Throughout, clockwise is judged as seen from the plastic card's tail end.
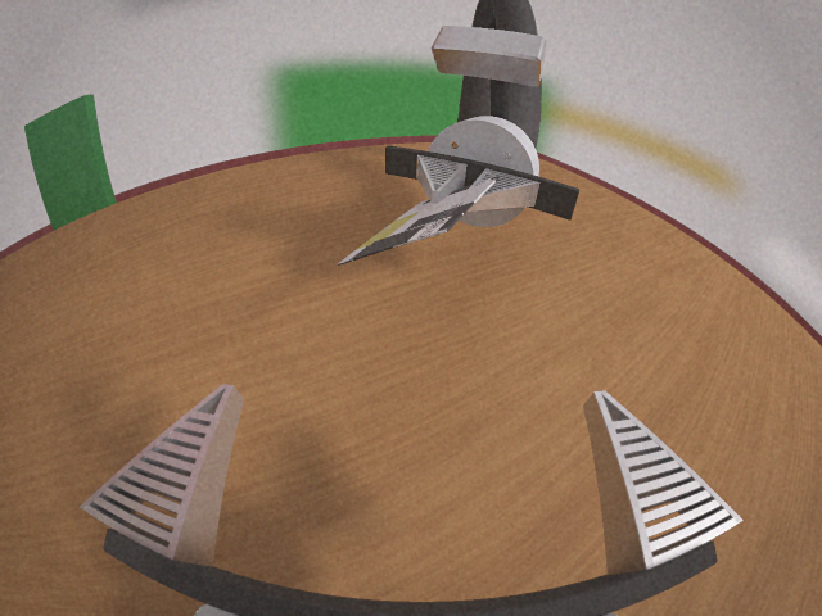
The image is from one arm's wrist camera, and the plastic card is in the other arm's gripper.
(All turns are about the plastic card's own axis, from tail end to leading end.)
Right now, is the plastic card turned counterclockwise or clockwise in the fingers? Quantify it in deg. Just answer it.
Clockwise, 31 degrees

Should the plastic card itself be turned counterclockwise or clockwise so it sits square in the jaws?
Counterclockwise
